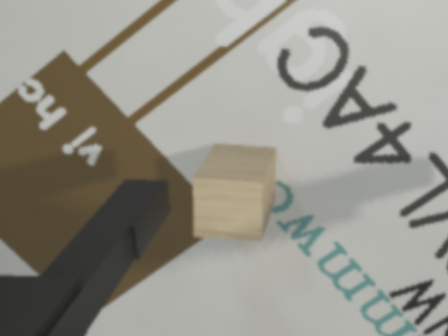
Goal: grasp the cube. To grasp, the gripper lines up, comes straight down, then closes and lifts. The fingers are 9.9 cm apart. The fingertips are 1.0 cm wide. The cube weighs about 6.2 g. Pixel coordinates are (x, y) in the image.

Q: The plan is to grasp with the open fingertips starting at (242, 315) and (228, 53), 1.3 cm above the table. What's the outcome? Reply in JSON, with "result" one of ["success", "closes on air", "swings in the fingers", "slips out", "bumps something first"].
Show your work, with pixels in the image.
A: Way in: clear.
The fingers overlap it by 0.9 cm from their tips.
Width at the pads: 2.1 cm
Once gripped, the pads press on it head-on.
Weight: about 6.2 g
Center of mass: (237, 190), 0.0 cm horizontally from the middle of where it's gripped
The pads can hold that.
Answer: {"result": "success"}
